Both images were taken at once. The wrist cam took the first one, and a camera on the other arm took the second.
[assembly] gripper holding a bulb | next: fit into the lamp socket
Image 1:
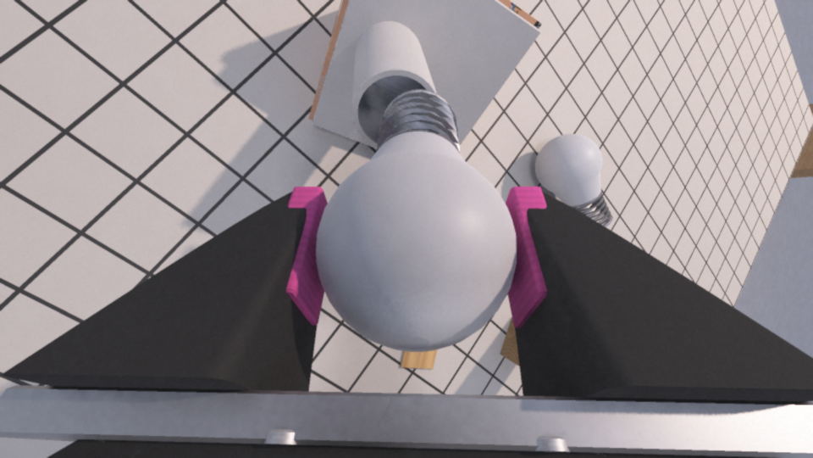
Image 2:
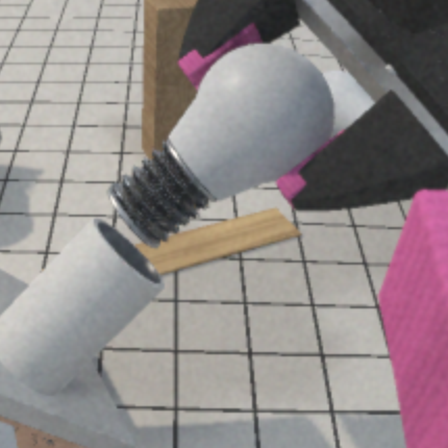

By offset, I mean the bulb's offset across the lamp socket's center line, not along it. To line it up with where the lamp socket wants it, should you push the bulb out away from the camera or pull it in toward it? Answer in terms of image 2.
Pull in
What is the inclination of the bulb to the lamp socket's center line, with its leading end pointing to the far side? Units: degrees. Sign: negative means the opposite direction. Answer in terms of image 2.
3
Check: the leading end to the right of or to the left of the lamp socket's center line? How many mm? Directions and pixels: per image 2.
Left, 7 mm
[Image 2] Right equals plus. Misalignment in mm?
-7 mm
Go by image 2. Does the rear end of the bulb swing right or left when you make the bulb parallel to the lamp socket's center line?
Left
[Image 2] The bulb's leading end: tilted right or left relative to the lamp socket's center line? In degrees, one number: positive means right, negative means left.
-7
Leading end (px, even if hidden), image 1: [418, 124]
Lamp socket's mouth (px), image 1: [396, 115]
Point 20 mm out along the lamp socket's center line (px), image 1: [400, 146]
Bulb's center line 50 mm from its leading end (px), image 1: [415, 235]
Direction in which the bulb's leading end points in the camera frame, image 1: [0.04, -0.75, 0.66]
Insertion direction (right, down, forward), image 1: [-0.09, -0.75, 0.66]
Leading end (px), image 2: [131, 218]
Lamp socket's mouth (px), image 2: [129, 252]
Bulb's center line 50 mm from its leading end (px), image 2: [255, 120]
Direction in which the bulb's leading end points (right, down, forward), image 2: [-0.76, 0.59, 0.26]
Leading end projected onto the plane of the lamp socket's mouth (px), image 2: [114, 236]
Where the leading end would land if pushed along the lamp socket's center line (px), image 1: [416, 113]
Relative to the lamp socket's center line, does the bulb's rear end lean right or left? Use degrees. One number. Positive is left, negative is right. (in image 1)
7
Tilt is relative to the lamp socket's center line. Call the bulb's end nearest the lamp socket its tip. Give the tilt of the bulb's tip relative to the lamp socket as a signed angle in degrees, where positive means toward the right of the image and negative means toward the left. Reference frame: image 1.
+7°
